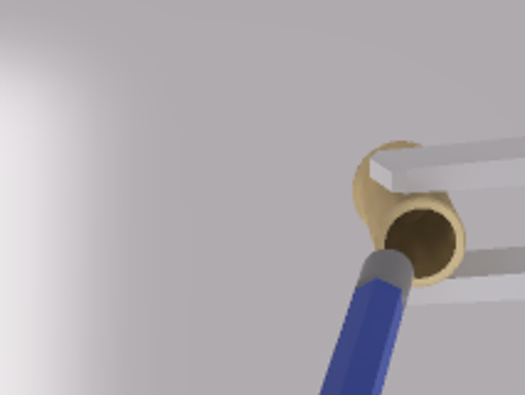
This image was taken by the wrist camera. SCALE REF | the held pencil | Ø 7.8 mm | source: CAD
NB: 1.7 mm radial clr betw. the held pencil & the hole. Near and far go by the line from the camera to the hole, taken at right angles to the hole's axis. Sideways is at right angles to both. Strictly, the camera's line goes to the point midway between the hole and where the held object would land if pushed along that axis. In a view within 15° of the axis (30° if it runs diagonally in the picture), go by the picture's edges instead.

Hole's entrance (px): (420, 243)
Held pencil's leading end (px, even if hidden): (388, 269)
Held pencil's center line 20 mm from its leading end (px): (368, 334)
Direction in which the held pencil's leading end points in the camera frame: [0.23, -0.57, 0.79]
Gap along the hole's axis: 9 mm
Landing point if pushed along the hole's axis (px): (384, 254)
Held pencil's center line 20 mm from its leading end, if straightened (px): (399, 309)
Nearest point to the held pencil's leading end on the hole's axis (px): (426, 258)
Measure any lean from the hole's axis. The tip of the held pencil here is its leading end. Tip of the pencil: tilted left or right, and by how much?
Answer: Right by 15°
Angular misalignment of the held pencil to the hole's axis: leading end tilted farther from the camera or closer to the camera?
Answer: Closer
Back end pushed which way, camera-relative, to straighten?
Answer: Toward the camera.
